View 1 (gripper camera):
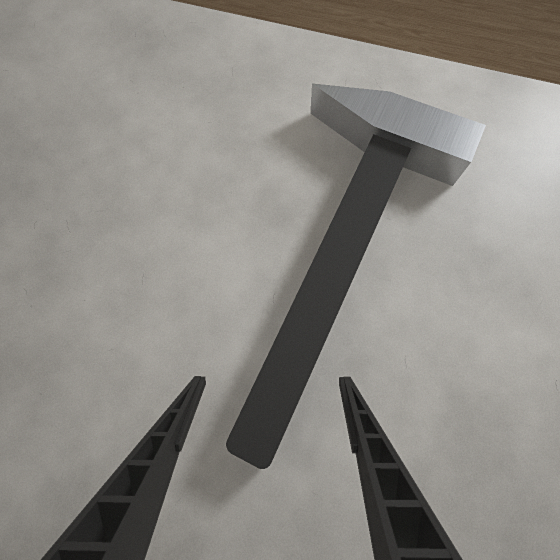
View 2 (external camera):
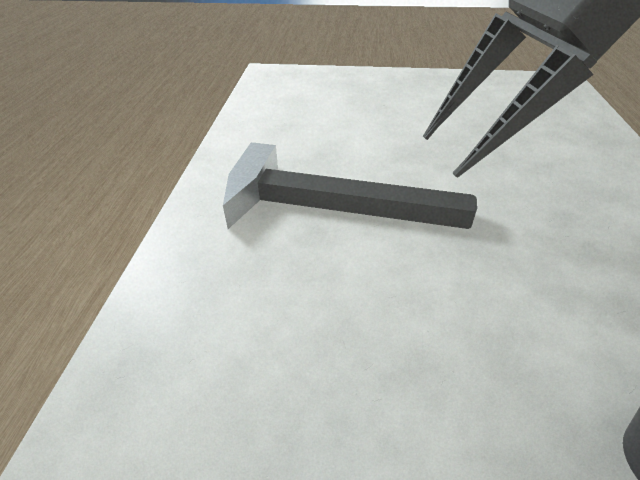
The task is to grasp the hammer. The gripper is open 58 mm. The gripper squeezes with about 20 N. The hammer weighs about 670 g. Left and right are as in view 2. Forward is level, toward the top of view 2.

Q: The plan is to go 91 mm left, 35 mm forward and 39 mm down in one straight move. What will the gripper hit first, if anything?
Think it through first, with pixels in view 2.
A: Path of the gripper's tip: (439, 155) to (333, 171)
Height above the table: 69 mm to 29 mm
Nothing is in the way.
Answer: Nothing
